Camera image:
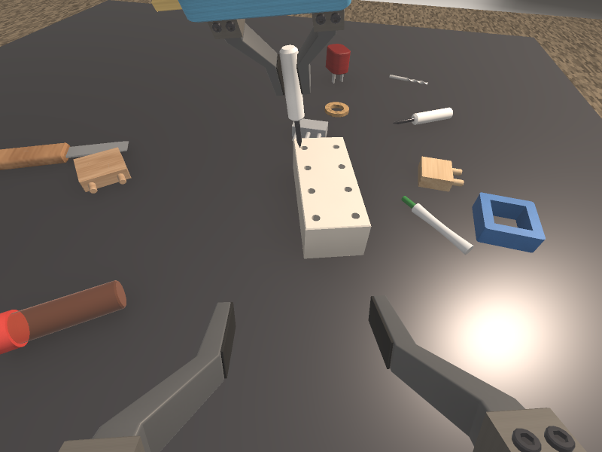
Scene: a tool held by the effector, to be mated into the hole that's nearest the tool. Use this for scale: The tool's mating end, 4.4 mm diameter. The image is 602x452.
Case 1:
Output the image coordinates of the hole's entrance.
[304, 147]
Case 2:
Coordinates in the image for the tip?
[300, 147]
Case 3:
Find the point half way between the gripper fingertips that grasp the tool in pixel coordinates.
[293, 88]
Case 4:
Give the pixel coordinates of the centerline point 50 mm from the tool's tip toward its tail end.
[293, 90]
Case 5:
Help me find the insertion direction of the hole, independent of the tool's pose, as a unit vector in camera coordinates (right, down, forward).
[-0.02, 0.67, 0.74]
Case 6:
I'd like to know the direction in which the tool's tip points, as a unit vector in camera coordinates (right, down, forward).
[0.10, 0.68, 0.73]
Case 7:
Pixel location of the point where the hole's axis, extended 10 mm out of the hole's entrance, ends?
[304, 138]
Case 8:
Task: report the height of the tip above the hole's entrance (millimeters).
4.7 mm
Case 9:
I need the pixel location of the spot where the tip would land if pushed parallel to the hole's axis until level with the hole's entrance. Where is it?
[300, 152]
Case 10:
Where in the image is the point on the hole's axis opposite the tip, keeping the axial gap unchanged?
[304, 143]
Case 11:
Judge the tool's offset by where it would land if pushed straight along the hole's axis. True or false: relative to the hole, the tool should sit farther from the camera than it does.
True
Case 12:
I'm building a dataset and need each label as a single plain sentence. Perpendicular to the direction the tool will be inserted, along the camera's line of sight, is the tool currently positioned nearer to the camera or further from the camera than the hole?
It is positioned nearer to the camera.
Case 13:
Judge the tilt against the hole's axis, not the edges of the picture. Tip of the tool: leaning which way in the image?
Right
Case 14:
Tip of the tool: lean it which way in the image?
Left
